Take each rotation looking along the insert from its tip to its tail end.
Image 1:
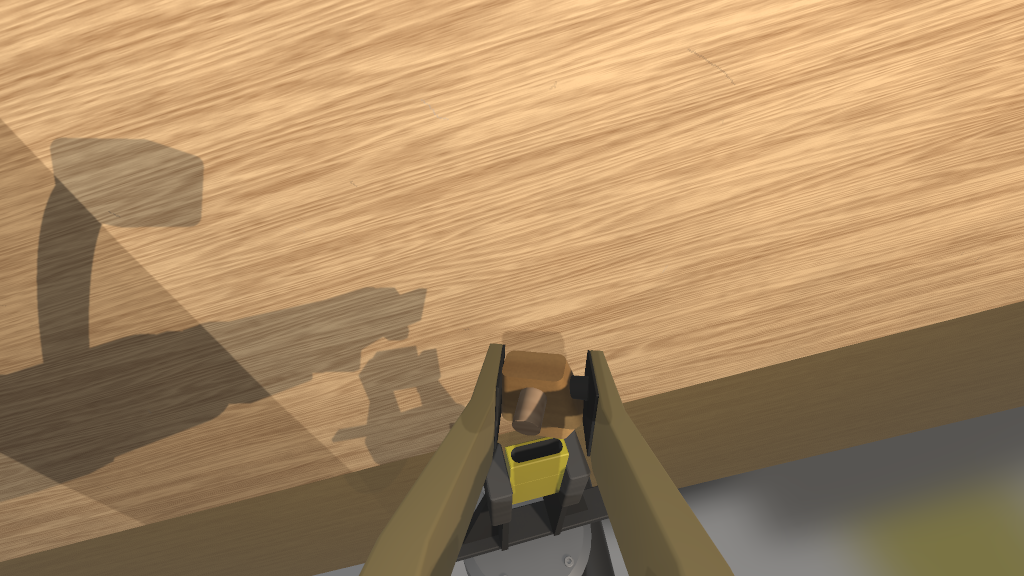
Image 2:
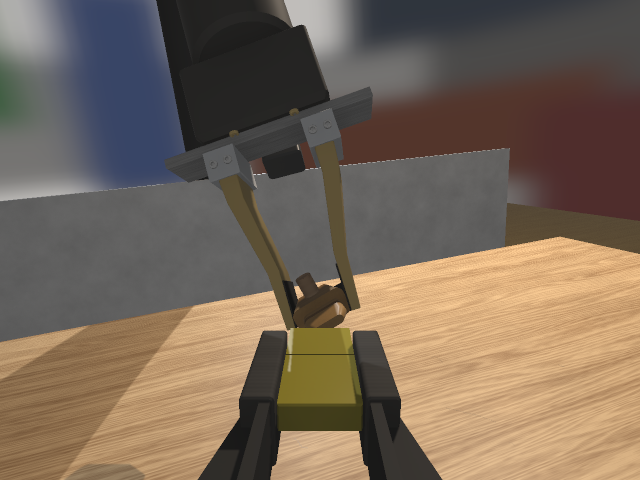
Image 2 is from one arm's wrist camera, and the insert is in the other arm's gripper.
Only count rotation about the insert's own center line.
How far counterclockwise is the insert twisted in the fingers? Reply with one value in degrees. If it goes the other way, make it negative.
10.0

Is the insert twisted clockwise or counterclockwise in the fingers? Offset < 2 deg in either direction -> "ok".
counterclockwise
